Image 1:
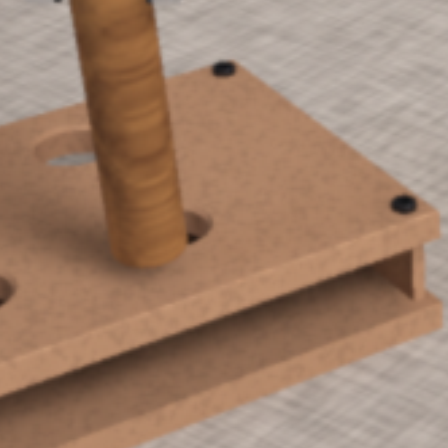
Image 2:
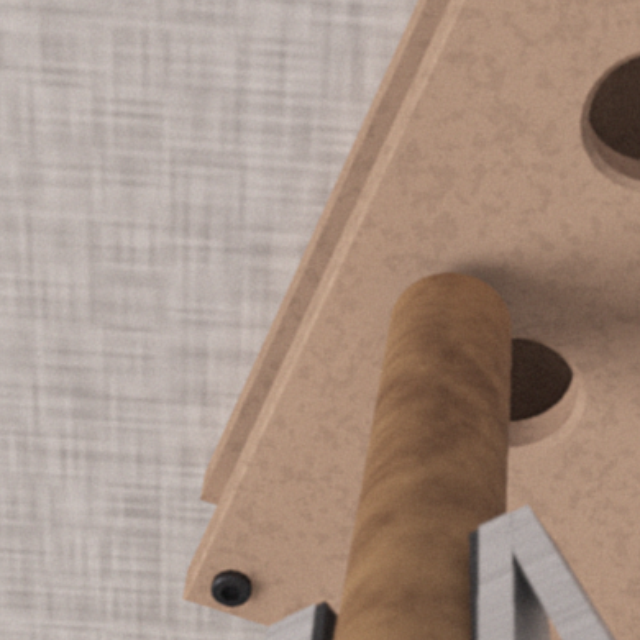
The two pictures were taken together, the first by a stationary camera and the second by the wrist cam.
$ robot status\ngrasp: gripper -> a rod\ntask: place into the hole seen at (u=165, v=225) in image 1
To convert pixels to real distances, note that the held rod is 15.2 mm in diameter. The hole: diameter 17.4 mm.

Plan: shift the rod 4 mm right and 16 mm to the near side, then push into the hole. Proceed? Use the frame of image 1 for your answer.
Not yet. That move goes the wrong way. Swing the rod's tail end 3° right and 7° to the far side, pivoting on its leading end. Shift the rod 4 mm right and 16 mm to the far side. Then slide it straight in.
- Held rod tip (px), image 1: (149, 244)
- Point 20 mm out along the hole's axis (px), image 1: (158, 140)
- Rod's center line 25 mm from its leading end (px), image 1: (133, 143)
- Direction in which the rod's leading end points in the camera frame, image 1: [-0.02, 0.81, 0.59]
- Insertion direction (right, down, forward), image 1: [-0.03, 0.88, 0.47]
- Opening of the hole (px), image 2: (511, 398)
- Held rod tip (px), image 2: (450, 328)
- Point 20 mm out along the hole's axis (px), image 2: (517, 493)
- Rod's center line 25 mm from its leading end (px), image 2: (440, 425)
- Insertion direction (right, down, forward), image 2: [0.00, -0.51, 0.86]
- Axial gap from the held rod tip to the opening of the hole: 5 mm
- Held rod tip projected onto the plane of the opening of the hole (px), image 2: (450, 306)
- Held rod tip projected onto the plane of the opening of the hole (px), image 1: (151, 266)
